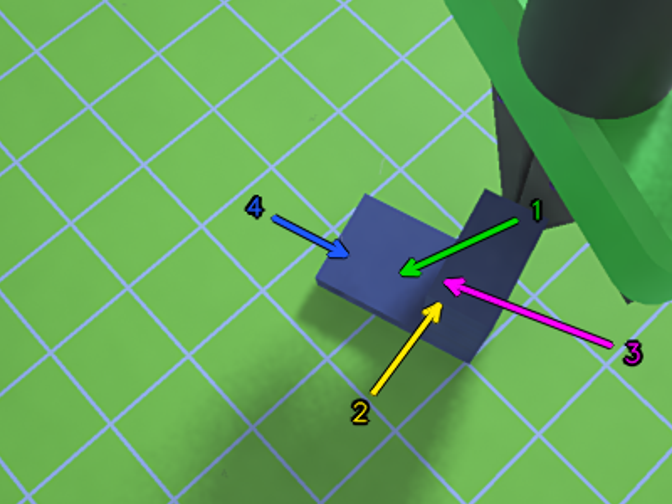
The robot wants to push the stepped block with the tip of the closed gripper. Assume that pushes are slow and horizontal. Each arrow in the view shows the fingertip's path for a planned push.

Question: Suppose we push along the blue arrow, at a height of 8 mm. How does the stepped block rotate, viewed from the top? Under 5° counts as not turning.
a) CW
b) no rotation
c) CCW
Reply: b
